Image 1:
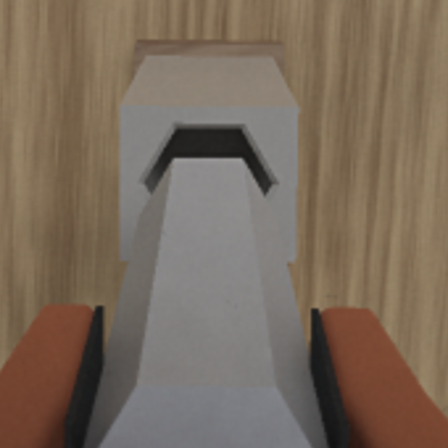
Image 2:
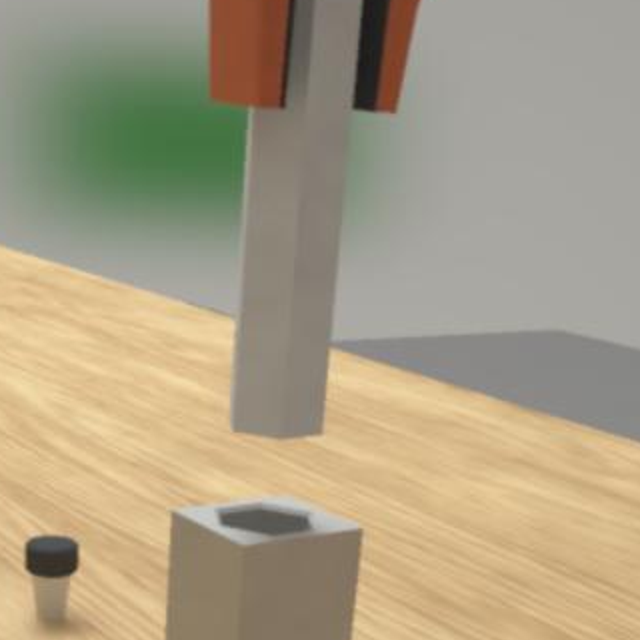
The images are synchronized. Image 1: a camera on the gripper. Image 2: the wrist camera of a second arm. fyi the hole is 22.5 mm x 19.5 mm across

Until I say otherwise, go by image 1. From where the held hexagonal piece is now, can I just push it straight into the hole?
Yes. It's lined up and straight, so slide it straight in.
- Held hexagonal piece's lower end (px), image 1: (207, 216)
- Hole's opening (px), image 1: (208, 184)
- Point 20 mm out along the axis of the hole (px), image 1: (208, 213)
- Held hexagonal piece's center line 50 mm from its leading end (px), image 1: (206, 329)
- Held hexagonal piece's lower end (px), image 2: (274, 427)
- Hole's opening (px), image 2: (266, 518)
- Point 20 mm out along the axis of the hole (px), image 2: (273, 426)
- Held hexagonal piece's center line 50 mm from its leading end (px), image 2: (294, 172)
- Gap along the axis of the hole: 19.8 mm
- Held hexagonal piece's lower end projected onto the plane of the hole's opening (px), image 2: (267, 519)
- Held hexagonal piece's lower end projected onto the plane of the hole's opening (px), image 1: (207, 187)
